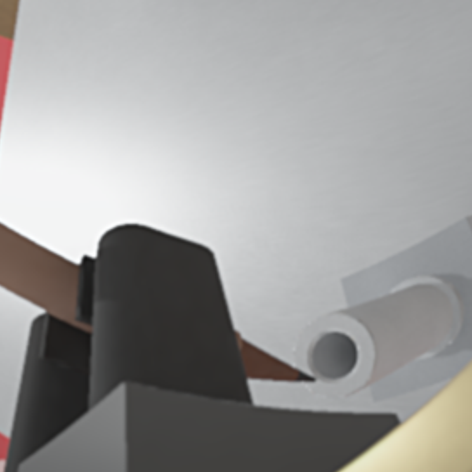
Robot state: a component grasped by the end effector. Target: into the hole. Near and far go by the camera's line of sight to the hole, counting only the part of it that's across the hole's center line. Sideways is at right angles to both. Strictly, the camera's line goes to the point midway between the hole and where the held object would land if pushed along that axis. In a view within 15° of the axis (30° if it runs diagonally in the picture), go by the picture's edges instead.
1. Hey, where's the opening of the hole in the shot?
(332, 356)

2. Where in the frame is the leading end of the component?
(314, 380)

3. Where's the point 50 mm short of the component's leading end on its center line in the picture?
(78, 294)

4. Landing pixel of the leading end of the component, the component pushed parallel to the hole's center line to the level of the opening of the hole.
(343, 368)

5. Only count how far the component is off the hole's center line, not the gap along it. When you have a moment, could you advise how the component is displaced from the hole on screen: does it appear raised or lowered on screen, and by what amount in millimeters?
Lowered, 3.6 mm

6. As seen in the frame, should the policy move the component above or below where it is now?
Above

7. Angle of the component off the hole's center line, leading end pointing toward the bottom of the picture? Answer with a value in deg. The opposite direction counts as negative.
+31

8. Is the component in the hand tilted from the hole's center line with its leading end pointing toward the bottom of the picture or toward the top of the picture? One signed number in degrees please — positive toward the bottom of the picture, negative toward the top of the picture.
+31

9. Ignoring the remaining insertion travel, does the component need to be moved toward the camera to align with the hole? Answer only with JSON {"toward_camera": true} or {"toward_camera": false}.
{"toward_camera": false}

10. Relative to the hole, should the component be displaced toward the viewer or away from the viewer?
Away from the viewer

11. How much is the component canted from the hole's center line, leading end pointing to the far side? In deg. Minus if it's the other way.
-12

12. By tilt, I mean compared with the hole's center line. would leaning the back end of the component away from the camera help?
no
